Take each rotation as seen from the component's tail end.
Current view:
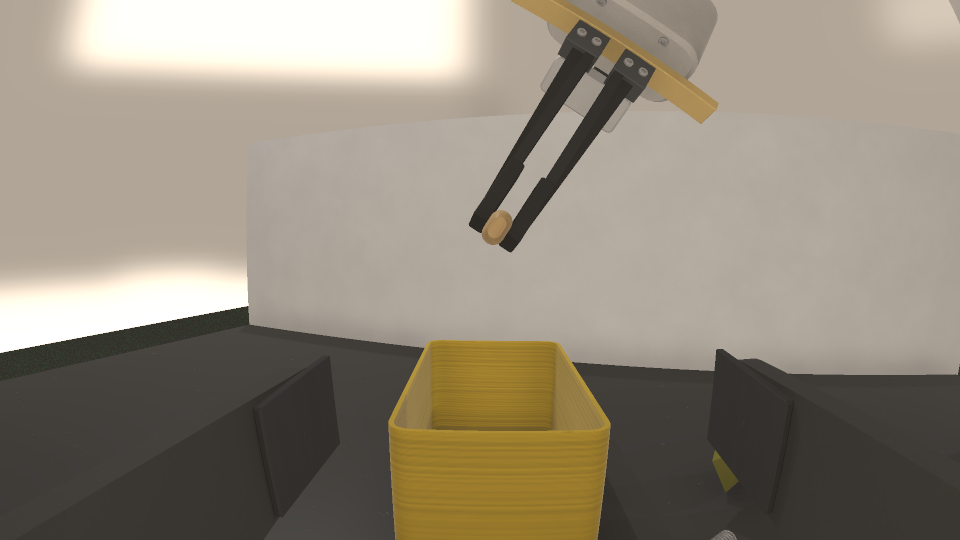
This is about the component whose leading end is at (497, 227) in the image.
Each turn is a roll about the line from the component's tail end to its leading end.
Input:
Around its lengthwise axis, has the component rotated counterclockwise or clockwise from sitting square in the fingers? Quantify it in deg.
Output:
0.0 degrees
